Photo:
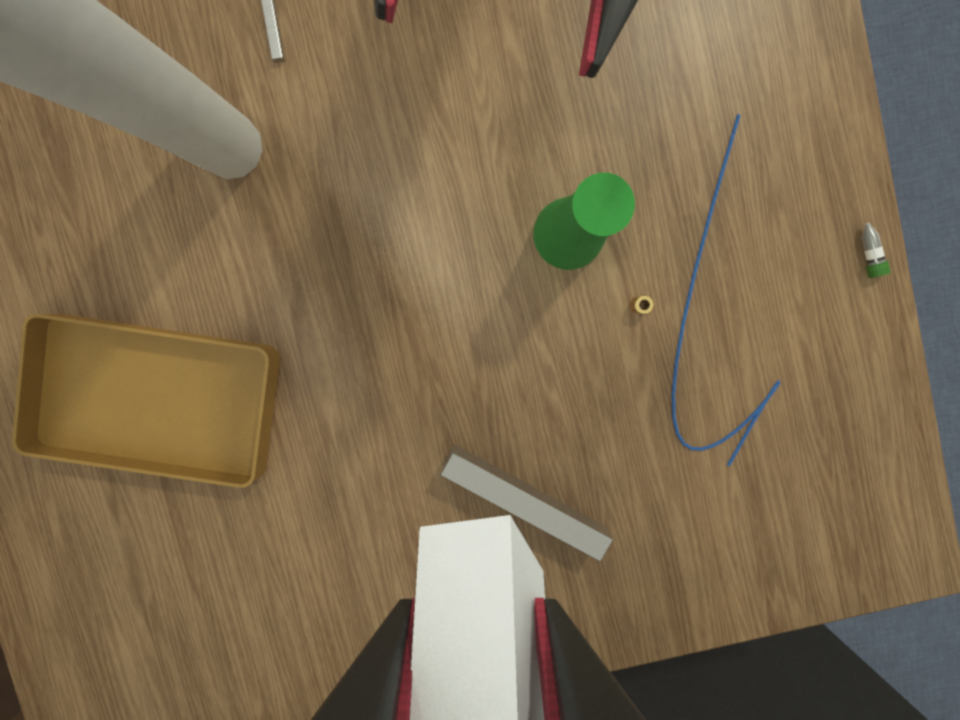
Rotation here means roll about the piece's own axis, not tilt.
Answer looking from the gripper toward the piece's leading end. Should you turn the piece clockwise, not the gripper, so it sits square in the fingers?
yes

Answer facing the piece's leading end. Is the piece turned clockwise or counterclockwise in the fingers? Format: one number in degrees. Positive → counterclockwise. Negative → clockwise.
-17

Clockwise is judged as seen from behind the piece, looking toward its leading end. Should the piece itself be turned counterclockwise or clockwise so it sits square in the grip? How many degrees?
17° clockwise

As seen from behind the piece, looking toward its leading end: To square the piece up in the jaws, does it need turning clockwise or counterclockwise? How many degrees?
17° clockwise
